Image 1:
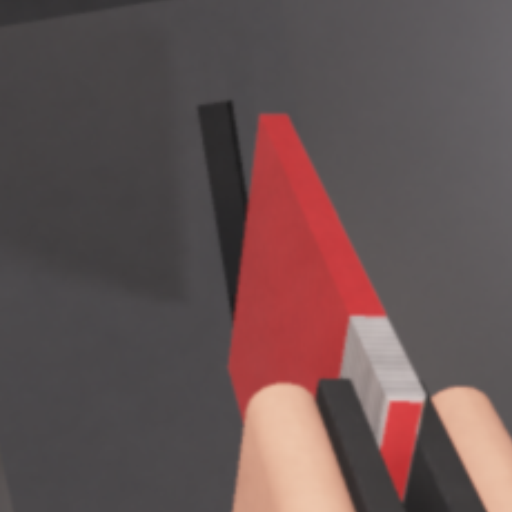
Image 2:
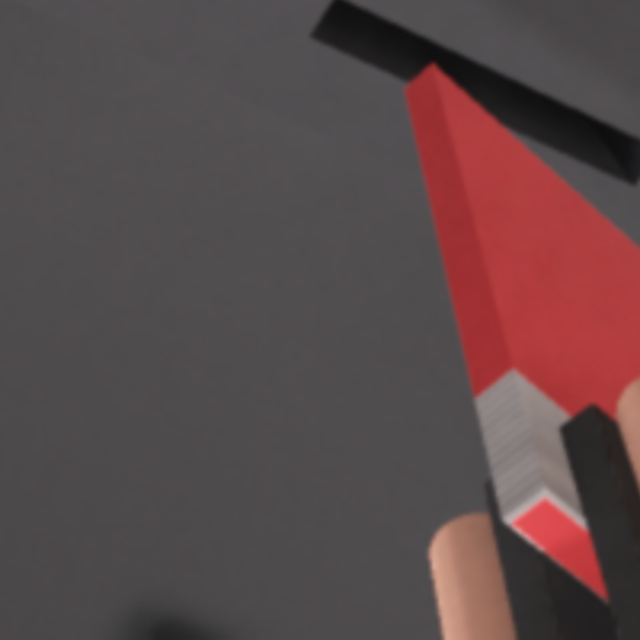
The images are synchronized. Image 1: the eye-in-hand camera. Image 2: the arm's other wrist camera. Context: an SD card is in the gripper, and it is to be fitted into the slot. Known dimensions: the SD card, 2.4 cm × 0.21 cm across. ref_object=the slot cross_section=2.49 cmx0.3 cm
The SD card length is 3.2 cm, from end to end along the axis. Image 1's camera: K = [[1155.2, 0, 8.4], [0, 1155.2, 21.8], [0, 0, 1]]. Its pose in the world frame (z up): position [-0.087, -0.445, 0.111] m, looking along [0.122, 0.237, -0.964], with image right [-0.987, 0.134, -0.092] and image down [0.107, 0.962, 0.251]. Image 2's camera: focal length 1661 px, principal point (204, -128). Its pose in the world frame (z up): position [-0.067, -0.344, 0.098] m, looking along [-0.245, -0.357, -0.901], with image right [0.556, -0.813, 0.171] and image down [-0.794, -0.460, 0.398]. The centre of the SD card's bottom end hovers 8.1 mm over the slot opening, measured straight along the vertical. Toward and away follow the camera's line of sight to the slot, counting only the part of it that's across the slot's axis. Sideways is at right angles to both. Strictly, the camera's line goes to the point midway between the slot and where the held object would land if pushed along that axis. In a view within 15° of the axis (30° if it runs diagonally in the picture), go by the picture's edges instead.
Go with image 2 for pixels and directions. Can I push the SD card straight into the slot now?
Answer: No. Tilt the SD card's rear end 8 deg right and 6 deg farther from the camera, pivoting on its leading end. Twist it 13 deg counterclockwise, as seen from its rear end. Move the SD card 2.9 mm closer to the camera. Then slide it straight in.

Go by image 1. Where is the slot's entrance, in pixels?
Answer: (235, 235)

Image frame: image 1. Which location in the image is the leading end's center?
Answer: (255, 245)

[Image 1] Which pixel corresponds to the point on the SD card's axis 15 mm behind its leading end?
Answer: (299, 368)

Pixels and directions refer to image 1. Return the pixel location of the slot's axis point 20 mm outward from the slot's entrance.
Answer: (262, 354)

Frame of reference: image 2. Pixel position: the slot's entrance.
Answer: (492, 95)

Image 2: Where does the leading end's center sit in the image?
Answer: (563, 203)

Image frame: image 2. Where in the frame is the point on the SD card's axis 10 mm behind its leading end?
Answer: (603, 315)

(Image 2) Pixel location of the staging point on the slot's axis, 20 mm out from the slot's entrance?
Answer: (625, 306)

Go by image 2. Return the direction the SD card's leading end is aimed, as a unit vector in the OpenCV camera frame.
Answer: [0.00, -0.38, 0.92]

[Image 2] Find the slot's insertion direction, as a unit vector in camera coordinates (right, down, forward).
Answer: [-0.17, -0.40, 0.90]

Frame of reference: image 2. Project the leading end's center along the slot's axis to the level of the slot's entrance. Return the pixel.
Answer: (515, 127)

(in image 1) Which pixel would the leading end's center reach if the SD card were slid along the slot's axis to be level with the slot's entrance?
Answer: (245, 205)
